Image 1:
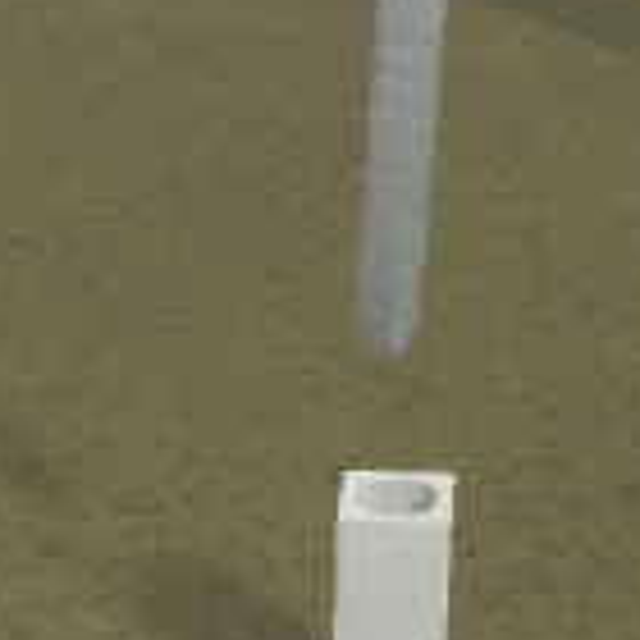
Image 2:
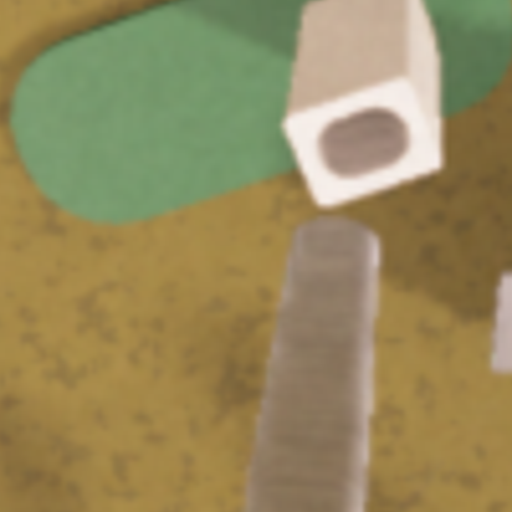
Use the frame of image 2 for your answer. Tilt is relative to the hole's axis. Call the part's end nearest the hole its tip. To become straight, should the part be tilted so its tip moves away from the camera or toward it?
It should be tilted so its tip moves toward the camera.
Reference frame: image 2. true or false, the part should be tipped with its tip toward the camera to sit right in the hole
true
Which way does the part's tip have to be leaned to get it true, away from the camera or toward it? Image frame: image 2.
Toward
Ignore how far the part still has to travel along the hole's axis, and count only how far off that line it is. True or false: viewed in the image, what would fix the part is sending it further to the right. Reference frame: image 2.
True
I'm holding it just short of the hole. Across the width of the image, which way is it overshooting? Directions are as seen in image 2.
To the left.
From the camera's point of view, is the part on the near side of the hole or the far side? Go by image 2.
The far side.
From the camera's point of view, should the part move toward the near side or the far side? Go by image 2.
Toward the near side.
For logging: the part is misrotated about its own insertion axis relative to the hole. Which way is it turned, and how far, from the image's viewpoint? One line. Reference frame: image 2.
clockwise 25.3 degrees
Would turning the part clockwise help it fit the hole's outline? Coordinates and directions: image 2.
No.
